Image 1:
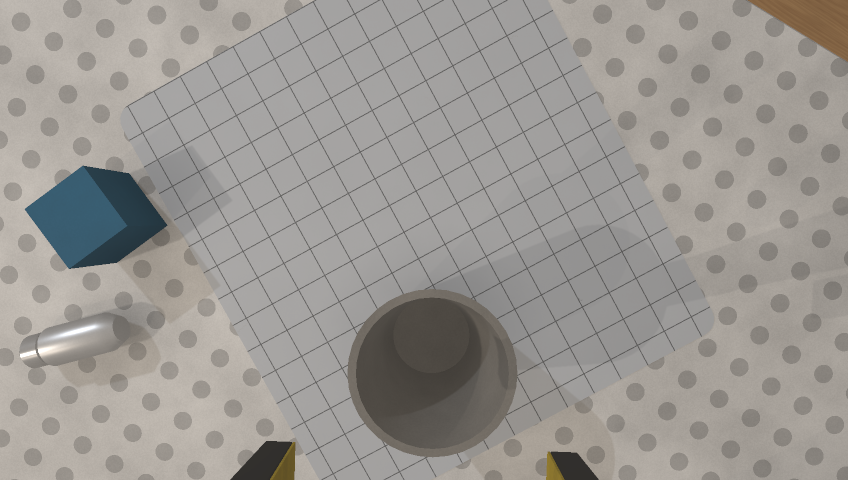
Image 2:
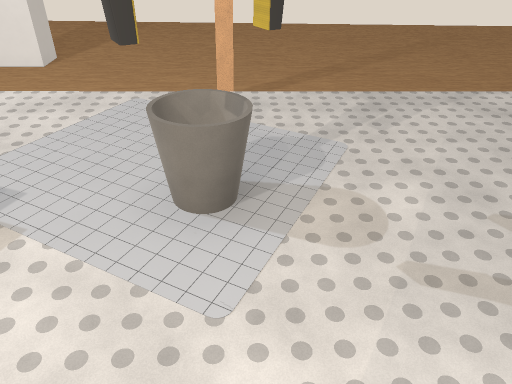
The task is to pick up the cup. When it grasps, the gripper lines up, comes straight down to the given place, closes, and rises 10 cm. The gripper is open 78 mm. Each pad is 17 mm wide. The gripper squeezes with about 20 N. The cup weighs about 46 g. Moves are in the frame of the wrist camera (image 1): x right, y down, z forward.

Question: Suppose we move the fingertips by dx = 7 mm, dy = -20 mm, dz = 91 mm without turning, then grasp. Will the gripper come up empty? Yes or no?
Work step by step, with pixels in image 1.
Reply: Open fingertips: (357, 342) and (513, 348)
Their height above the table: 26 mm
Way in: clear.
The fingers overlap it by 44 mm from their tips.
Width at the pads: 64 mm
Once gripped, the pads press on it about 10° from head-on.
Weight: about 46 g
Center of mass: (431, 349), 1 mm horizontally from the middle of where it's gripped
The pads can hold that.
Answer: No

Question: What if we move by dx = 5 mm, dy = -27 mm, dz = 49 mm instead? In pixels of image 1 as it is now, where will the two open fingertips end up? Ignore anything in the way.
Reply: (340, 347) and (529, 353)

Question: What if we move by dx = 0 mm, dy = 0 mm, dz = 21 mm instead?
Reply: (310, 440) and (530, 448)
